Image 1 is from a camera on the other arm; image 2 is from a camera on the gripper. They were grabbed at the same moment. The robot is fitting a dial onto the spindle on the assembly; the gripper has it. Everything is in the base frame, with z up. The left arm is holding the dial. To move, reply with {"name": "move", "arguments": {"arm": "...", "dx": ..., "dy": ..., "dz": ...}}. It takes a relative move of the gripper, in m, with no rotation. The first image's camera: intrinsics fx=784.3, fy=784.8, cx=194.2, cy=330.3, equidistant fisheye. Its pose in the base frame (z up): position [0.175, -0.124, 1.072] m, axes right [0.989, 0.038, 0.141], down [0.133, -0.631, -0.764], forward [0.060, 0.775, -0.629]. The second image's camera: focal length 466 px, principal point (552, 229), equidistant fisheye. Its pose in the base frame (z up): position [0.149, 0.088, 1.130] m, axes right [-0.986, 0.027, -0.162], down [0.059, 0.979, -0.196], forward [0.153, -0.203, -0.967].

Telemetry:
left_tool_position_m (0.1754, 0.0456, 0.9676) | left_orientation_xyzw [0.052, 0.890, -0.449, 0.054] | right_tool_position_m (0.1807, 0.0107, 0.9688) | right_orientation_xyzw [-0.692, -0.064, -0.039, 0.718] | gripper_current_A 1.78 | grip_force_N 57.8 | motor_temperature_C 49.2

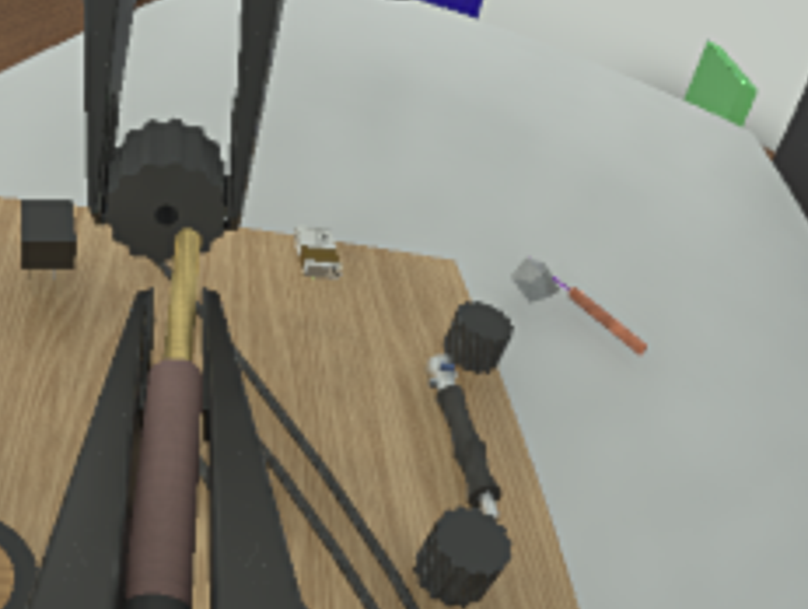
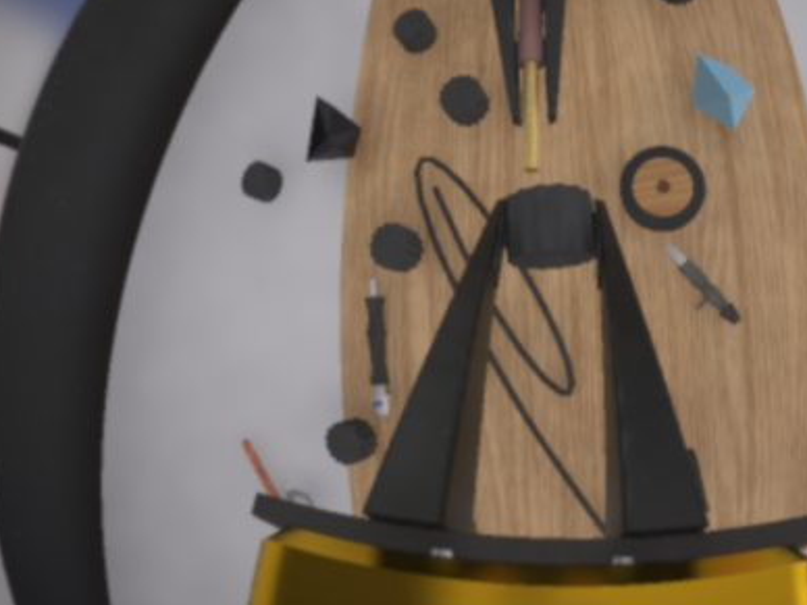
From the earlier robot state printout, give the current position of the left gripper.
(0.1754, 0.0456, 0.9676)
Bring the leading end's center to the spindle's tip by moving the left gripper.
{"name": "move", "arguments": {"arm": "left", "dx": 0.0058, "dy": -0.0112, "dz": 0.0010}}
